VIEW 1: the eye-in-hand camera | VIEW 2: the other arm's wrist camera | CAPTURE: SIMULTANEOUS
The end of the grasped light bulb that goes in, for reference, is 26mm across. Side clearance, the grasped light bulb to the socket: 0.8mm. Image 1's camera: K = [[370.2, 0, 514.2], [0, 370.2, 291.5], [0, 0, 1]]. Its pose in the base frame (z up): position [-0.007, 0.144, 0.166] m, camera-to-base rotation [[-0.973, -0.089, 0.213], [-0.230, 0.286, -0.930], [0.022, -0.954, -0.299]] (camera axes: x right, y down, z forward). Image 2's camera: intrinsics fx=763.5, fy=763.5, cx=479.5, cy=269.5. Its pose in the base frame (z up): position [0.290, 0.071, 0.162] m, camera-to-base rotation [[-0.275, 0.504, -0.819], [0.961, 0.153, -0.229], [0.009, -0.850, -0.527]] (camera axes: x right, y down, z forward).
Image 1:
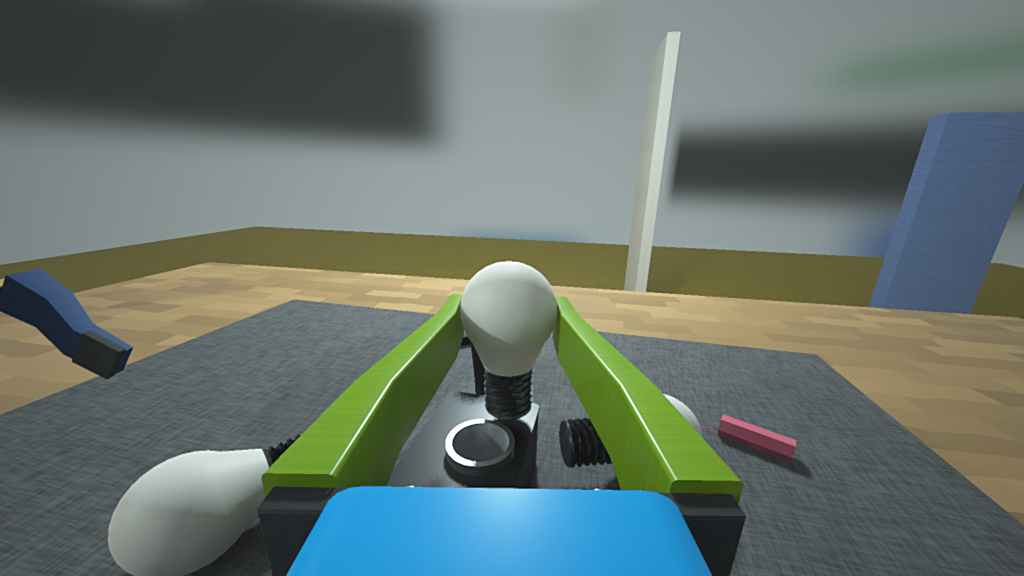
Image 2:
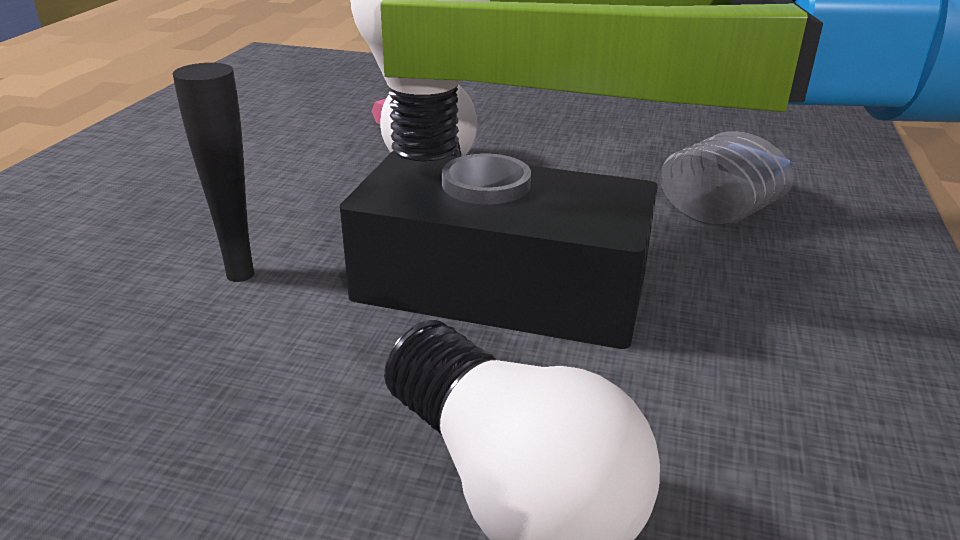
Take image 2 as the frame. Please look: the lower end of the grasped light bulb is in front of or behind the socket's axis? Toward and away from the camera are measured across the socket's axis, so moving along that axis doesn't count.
Behind

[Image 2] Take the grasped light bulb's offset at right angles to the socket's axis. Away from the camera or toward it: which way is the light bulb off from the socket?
away
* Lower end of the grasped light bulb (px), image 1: (508, 406)
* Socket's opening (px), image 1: (480, 440)
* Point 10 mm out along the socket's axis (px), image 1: (480, 423)
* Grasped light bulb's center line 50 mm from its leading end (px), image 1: (508, 320)
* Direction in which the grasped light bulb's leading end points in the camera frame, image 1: [-0.01, 0.95, 0.30]
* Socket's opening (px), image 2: (486, 171)
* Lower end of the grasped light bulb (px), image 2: (425, 148)
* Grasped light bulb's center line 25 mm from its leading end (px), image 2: (423, 84)
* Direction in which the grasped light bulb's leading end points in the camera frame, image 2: [-0.01, 0.84, 0.54]
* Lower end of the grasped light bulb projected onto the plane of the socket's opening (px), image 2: (425, 155)
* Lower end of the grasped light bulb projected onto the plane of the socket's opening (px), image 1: (508, 411)
